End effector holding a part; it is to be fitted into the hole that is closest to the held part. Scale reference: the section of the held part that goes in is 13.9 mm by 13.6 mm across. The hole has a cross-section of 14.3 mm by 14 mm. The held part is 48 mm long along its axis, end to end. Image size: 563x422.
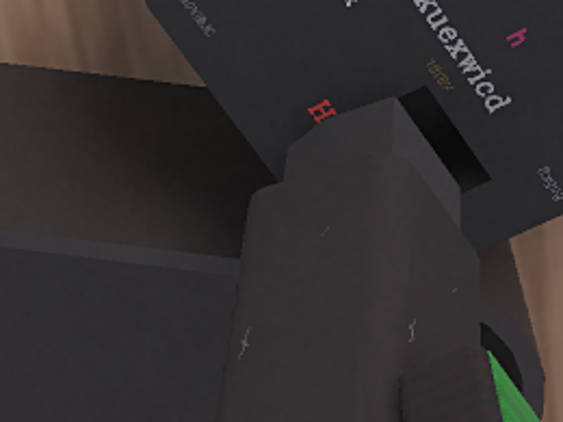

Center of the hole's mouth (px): [399, 161]
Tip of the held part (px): [368, 159]
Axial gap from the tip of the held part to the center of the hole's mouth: 1 mm
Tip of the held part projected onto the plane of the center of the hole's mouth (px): [367, 150]
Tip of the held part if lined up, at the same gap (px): [400, 170]
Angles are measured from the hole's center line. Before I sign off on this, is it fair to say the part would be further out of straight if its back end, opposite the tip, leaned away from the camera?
Yes
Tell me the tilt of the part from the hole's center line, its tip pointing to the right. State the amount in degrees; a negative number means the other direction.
9
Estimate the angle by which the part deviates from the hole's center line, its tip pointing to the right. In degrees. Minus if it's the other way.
9
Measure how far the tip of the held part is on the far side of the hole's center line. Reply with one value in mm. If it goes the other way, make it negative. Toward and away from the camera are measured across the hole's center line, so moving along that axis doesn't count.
-2
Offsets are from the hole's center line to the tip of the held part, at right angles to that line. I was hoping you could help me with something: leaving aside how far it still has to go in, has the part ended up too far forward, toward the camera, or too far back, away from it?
forward
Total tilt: 10 degrees
